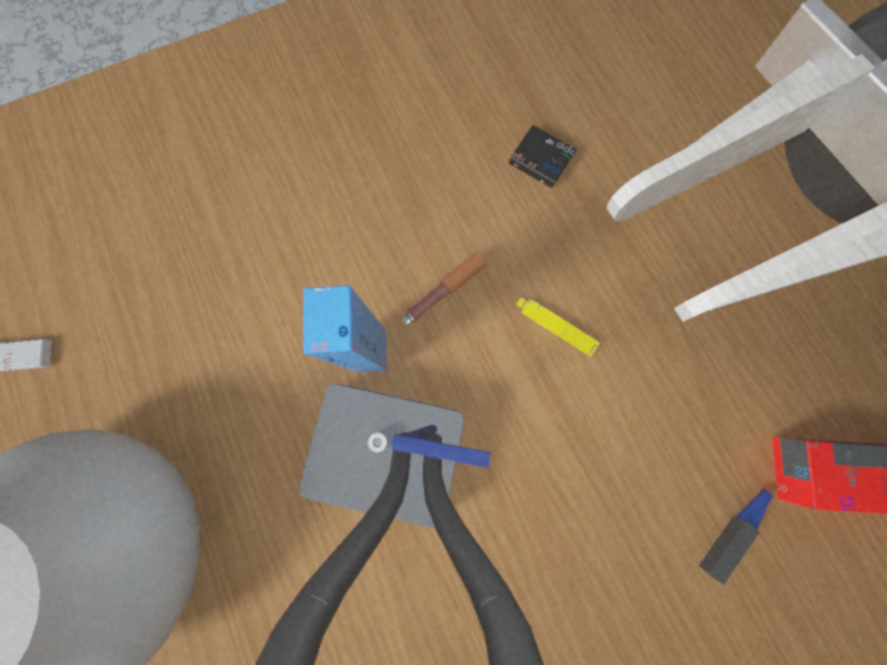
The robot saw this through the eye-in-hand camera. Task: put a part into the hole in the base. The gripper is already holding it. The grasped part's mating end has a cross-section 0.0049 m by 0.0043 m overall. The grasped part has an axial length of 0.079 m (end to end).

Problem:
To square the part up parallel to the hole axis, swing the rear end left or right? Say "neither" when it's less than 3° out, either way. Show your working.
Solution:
Leading end at (433, 429)
50 mm back along its center line: (416, 436)
If it were straight, that would be at (430, 439)
The difference has a component of 14.0 px left
At about 2.7 px/mm, that's 14.0 / 2.7 = 5.2 mm
Its rear end leans asin(5.2 / 50) = 6° that way, so its leading end points right
So: Right

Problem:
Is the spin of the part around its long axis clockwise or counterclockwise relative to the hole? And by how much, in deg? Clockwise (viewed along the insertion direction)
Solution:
Unclear from this view: somewhere between 24° clockwise and 11° counterclockwise. A closer look or another angle would help.

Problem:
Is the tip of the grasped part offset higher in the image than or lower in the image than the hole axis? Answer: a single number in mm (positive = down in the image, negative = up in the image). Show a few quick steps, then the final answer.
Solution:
Leading end at (433, 429), hole at (377, 442)
Gap along the axis ≈ 10.5 mm
Pushed straight in, it lands at (433, 427)
Its miss has a component of 14.9 px up in the image
Scale that way ≈ 1.96 px/mm
Offset = 14.9 / 1.96 = 7.6 mm
So: -7.6

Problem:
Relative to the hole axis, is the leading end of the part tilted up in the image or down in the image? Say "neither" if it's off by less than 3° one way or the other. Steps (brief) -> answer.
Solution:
Leading end at (433, 429)
50 mm back along its center line: (416, 436)
If it were straight, that would be at (430, 439)
The difference has a component of 2.7 px up in the image
At about 2.79 px/mm, that's 2.7 / 2.79 = 1.0 mm
Its rear end leans asin(1.0 / 50) = 1° that way, so its leading end points down in the image
So: neither

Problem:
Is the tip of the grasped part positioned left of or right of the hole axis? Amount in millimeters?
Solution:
Right, 29.6 mm

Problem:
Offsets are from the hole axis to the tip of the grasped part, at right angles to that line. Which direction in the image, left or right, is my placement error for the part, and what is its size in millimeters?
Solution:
Right, 29.6 mm

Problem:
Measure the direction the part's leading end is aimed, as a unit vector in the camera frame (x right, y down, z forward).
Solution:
[0.10, 0.20, 0.98]

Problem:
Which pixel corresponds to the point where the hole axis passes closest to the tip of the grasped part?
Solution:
(373, 444)

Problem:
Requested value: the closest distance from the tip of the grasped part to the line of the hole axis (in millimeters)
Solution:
30.6 mm
